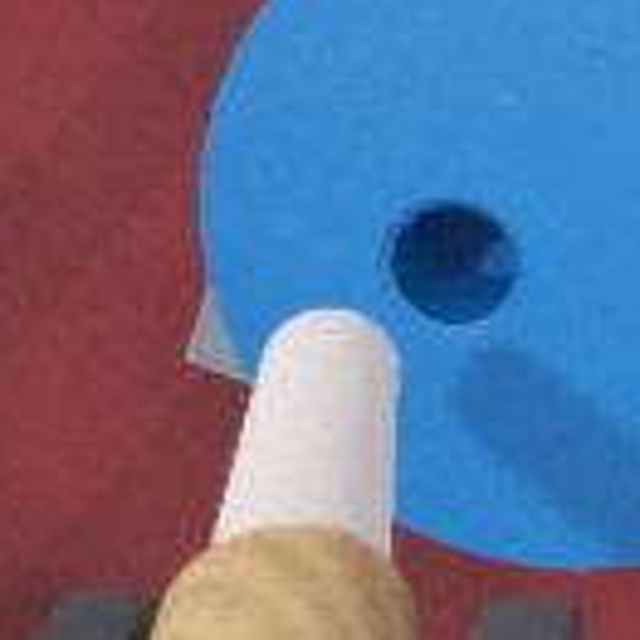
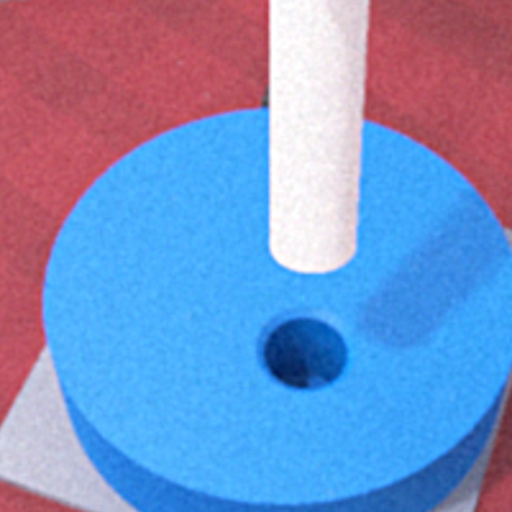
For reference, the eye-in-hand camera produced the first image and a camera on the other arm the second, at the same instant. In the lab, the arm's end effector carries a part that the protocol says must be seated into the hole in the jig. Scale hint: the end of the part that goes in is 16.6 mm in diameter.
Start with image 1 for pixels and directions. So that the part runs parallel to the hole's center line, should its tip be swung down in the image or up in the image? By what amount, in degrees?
1 degree down

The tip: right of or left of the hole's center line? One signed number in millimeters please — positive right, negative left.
-3.4

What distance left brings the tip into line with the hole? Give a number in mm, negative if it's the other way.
-3.4

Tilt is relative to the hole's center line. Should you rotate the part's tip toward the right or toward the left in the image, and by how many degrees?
Toward the right, 16°

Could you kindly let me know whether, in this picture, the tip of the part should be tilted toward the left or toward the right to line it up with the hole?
The tip should be tilted toward the right.

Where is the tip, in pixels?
(330, 370)

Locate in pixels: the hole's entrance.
(450, 269)

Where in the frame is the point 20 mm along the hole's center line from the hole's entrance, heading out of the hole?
(413, 308)

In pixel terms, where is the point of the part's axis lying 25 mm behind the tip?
(319, 445)

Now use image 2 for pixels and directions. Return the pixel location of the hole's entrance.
(305, 348)

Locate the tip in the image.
(313, 245)

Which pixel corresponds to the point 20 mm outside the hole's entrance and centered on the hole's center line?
(307, 300)

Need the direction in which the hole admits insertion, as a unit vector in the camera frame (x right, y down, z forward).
[0.08, 0.58, 0.81]

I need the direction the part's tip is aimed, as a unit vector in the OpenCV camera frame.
[0.06, 0.78, 0.62]

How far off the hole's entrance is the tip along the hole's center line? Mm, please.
45.0 mm

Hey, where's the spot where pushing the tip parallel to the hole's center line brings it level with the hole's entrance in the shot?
(308, 361)

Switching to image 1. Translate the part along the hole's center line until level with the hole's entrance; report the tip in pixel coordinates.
(428, 271)
